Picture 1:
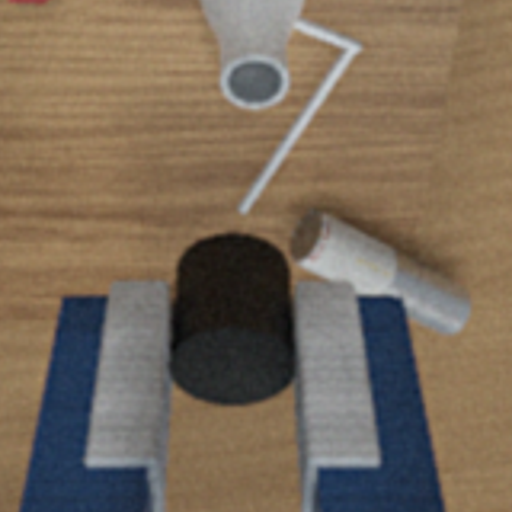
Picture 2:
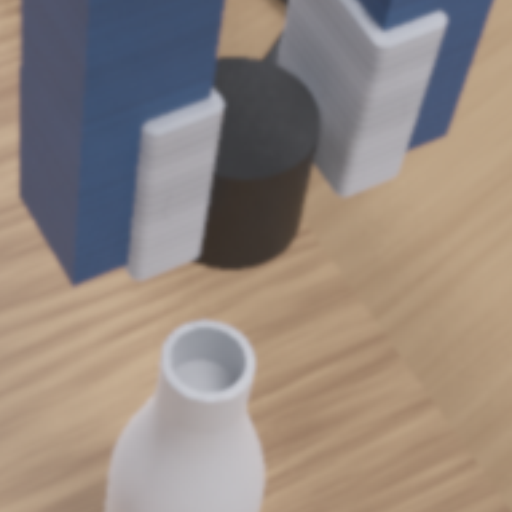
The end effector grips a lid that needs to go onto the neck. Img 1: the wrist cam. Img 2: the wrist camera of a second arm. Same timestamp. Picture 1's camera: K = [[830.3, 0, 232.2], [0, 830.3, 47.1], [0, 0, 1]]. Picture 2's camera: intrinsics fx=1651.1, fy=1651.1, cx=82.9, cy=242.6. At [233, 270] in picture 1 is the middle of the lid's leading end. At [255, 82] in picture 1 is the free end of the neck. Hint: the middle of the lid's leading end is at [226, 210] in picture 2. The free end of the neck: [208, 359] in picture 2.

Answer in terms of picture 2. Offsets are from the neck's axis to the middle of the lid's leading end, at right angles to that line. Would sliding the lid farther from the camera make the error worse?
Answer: No
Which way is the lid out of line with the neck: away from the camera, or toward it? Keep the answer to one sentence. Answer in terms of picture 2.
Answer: It is out of line toward the camera.
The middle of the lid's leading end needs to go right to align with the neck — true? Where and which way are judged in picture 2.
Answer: yes
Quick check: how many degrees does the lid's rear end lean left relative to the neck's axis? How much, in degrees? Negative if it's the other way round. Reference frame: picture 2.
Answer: 1
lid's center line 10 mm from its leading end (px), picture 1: [232, 326]
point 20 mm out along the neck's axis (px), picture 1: [257, 155]
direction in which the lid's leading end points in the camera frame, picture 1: [0.01, -0.56, 0.83]
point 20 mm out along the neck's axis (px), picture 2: [222, 278]
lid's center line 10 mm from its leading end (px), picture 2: [234, 156]
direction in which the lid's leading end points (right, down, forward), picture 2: [-0.02, 0.59, 0.81]
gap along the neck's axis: 41.6 mm
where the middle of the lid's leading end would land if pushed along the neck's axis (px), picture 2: [194, 391]
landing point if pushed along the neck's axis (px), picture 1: [233, 97]
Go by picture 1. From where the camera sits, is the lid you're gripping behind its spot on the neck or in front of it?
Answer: Behind
